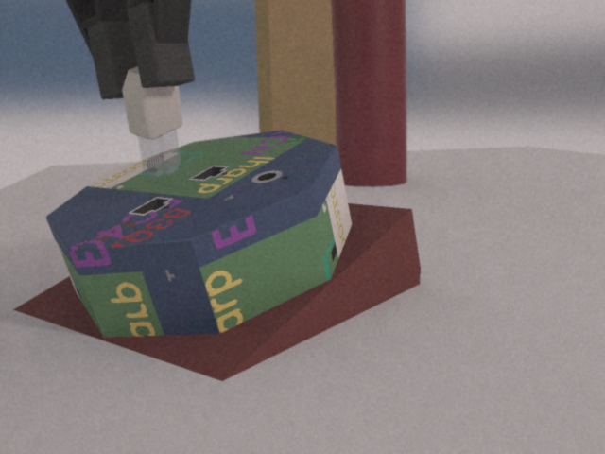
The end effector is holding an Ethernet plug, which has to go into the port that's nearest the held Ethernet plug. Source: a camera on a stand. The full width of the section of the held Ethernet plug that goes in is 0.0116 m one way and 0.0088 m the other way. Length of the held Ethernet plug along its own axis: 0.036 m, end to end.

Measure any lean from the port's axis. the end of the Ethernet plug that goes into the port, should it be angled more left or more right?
right
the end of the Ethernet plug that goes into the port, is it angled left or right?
left
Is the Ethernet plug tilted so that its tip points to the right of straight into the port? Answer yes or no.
no
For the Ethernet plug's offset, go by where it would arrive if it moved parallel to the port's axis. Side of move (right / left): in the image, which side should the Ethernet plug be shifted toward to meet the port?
Left
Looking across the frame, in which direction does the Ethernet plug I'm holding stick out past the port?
To the right.
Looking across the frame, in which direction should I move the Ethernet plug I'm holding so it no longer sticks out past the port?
To the left.
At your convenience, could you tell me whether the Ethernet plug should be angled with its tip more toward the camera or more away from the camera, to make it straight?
Toward
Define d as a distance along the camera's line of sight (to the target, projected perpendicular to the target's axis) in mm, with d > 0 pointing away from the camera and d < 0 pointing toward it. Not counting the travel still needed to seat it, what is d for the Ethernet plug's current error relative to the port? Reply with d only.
6.7
